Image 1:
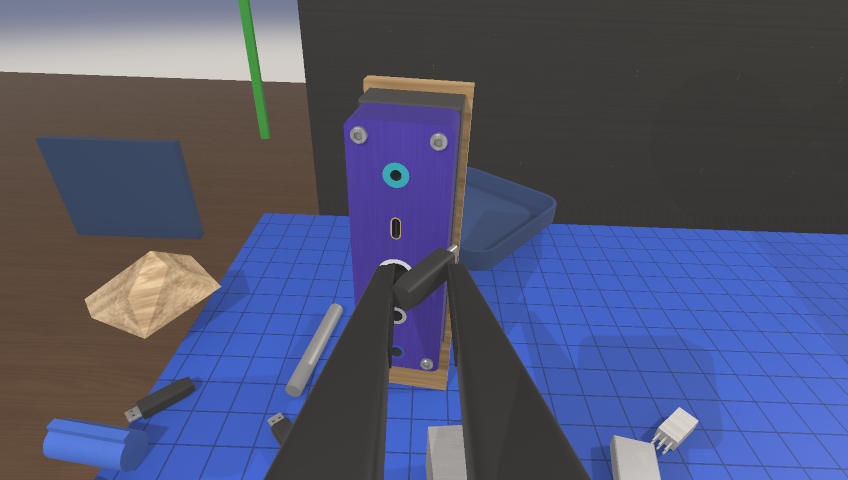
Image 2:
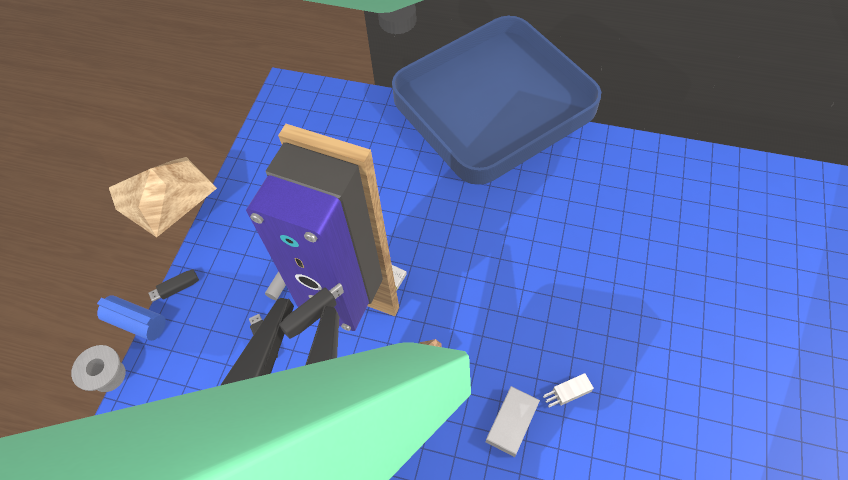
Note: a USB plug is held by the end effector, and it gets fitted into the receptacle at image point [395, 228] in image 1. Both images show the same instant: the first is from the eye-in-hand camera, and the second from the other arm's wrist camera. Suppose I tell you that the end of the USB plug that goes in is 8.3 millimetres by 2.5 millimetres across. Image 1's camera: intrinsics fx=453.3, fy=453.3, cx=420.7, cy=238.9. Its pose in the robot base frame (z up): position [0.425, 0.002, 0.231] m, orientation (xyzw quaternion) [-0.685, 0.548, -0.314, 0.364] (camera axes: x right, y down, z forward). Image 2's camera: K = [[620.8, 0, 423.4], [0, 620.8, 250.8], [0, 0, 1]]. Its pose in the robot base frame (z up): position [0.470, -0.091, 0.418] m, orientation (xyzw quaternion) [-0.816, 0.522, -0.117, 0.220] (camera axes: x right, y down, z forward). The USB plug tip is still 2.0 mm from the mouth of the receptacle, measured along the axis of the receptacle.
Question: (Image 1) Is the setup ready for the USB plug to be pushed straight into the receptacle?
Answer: Not yet. Swing the USB plug's back end 25° right, pivoting on its leading end. Turn it 3° clockwise, as seen from its back end. Move the USB plug 25 mm left and 3 mm toward the camera. Then push it straight in.
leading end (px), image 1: [454, 253]
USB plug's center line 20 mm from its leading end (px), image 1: [427, 276]
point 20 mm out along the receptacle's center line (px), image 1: [384, 257]
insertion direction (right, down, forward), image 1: [0.15, -0.53, 0.84]
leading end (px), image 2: [341, 287]
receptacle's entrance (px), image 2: [299, 263]
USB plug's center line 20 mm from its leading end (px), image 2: [310, 311]
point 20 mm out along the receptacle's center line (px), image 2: [280, 296]
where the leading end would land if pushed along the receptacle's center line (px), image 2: [343, 284]
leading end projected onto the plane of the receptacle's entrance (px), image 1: [455, 250]
